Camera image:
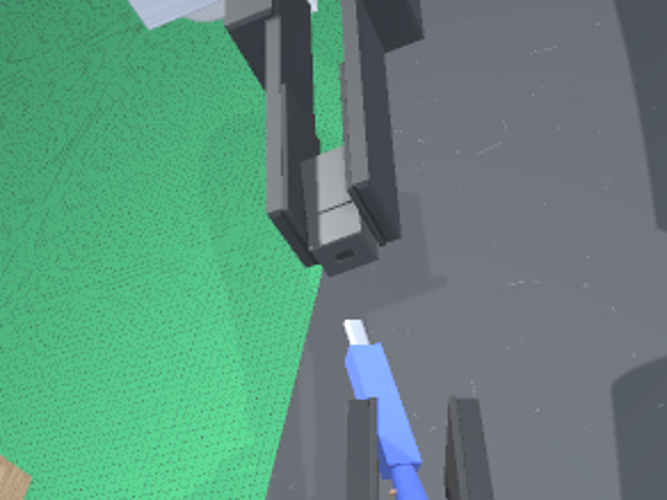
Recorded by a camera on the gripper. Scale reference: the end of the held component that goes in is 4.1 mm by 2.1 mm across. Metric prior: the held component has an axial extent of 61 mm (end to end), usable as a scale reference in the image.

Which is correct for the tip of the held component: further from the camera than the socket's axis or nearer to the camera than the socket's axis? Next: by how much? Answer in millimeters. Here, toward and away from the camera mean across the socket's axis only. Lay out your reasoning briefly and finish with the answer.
Tip at (352, 322), socket at (344, 255)
Gap along the axis ≈ 22.0 mm
Pushed straight in, it lands at (342, 246)
Its miss has a component of 9.8 px nearer to the camera
Scale that way ≈ 3.04 px/mm
Offset = 9.8 / 3.04 = 3.2 mm
Answer: 3.2 mm nearer

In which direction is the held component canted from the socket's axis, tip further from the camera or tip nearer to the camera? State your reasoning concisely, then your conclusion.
If it were straight, the held component would be seen about 52° from end-on
It's seen about 50° from end-on
Its back end leans 52 - 50 = 2° nearer to the camera, so its tip points further from the camera
Answer: further

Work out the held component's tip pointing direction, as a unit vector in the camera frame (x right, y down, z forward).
[-0.26, -0.81, 0.52]

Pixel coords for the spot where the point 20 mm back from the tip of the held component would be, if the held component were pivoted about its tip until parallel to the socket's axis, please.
(362, 399)
